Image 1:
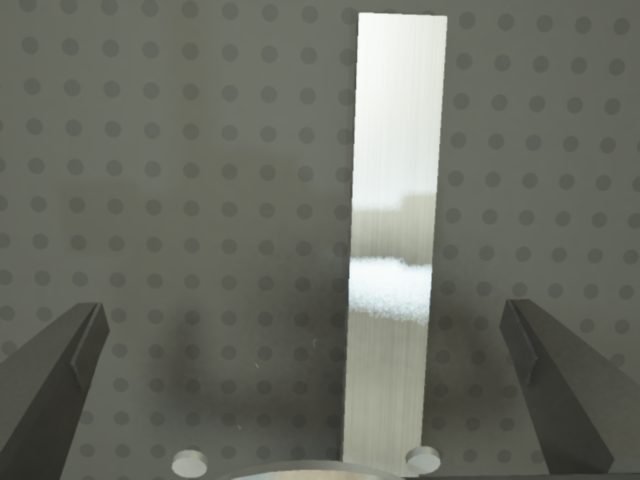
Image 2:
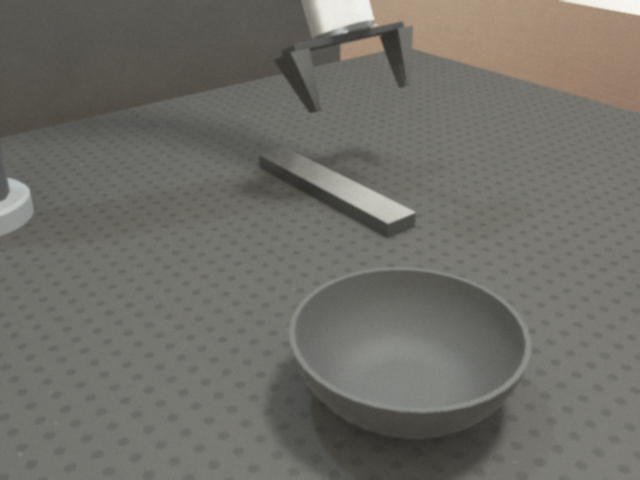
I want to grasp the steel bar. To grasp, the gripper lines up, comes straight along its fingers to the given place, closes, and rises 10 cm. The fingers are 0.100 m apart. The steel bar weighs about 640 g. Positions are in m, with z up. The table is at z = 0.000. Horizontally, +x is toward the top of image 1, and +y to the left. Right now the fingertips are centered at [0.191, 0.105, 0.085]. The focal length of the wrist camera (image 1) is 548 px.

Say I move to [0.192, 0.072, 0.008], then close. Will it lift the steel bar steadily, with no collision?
Yes
